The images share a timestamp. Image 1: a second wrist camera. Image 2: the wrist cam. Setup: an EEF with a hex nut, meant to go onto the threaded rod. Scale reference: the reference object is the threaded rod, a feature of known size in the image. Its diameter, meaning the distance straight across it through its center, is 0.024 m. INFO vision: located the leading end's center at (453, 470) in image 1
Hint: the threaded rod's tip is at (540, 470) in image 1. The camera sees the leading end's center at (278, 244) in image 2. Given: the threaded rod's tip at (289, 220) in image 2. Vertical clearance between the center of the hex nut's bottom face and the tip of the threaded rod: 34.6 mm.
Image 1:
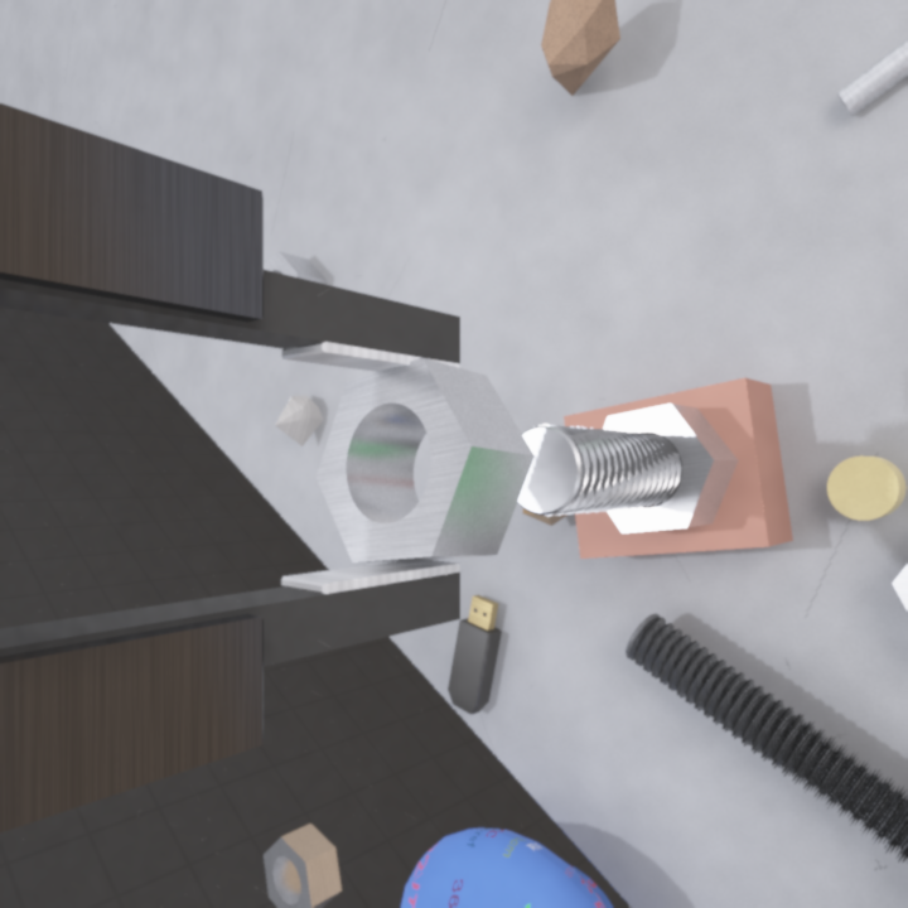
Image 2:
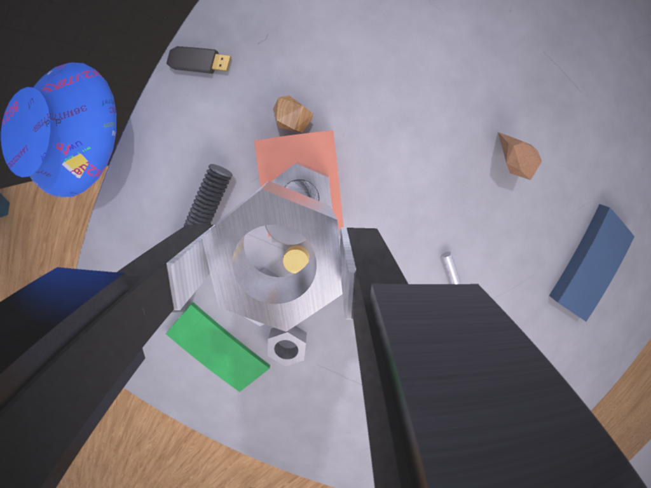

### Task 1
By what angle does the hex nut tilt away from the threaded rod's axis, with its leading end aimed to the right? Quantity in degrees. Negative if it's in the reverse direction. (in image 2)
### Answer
-4.4

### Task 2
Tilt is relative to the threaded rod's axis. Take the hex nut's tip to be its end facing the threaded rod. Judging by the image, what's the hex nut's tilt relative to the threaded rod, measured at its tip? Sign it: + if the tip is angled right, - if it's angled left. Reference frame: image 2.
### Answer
-4.4°

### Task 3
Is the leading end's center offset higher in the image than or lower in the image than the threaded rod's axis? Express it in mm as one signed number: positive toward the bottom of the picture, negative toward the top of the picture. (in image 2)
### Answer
0.2

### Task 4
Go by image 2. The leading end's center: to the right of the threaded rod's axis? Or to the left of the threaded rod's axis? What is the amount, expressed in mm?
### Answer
0.0 mm
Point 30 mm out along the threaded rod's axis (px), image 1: (465, 470)
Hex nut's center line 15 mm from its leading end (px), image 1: (405, 465)
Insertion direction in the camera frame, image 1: [0.65, 0.00, 0.76]
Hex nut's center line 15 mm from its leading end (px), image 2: (275, 259)
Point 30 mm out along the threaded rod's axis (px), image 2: (280, 240)
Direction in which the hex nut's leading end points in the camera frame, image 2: [-0.06, -0.30, 0.95]
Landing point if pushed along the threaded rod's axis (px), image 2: (289, 221)
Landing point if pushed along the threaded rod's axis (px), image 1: (541, 470)
